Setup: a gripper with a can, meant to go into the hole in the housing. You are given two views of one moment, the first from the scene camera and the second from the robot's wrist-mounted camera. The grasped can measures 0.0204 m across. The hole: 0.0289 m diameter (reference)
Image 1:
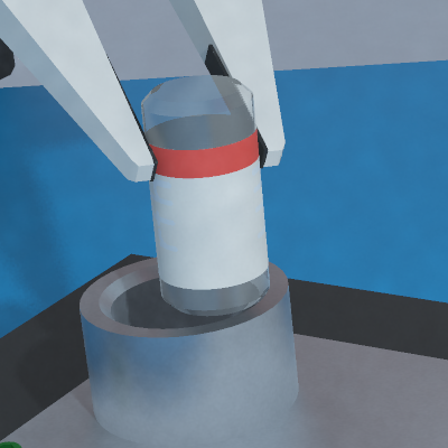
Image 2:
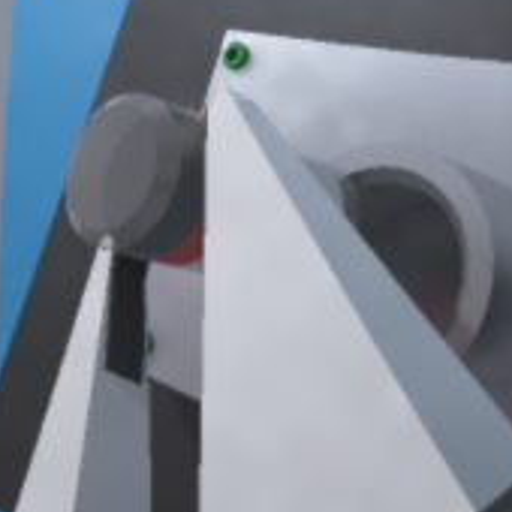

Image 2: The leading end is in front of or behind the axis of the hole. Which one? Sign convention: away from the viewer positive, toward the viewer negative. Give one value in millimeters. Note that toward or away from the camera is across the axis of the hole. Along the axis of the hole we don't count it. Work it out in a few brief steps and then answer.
Image 2: leading end at (311, 227), hole at (367, 275)
Image 1: leading end at (216, 298), hole at (183, 292)
Let g be the gap along the axis, d the offset away from image 2's camera, and s the offset downward in image 2
s ≈ -4.5 mm
In image 2 it looks 10.1 mm out along the axis: 0.57 g + 0.82 d + 0.02 s = 10.1
In image 1 it looks -1.8 mm out along the axis: 0.92 g - 0.24 d + 0.32 s = -1.8
Solving: g = 2.4 mm, d = 10.7 mm
=> 10.7

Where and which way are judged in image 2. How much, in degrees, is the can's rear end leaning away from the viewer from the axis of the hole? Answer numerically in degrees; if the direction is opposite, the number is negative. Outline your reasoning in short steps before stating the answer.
If it were straight, the can would be seen about 38° from end-on
It's seen about 38° from end-on
Its rear end leans 38 - 38 = 0°
=> 0
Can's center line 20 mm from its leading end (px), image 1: (206, 198)
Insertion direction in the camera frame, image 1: [0.09, 0.94, 0.34]
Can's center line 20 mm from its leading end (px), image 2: (222, 202)
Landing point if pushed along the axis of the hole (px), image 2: (320, 230)
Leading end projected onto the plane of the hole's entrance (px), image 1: (217, 309)

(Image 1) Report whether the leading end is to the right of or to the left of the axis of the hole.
Right

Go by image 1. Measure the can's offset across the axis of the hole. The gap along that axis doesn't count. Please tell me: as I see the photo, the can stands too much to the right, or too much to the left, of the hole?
Too much to the right
